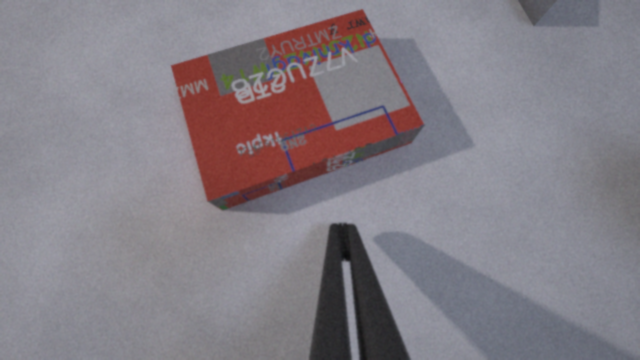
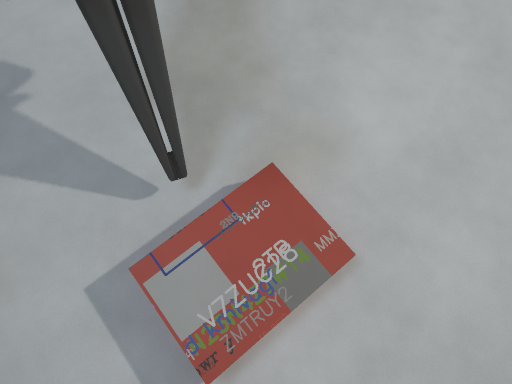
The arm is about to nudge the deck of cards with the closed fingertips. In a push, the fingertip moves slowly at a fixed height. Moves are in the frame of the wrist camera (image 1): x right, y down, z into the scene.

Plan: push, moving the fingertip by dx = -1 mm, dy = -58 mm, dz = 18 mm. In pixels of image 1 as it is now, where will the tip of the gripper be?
(338, 98)

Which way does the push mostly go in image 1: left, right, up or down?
up

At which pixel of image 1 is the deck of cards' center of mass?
(295, 105)

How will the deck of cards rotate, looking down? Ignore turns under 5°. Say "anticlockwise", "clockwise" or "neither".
anticlockwise
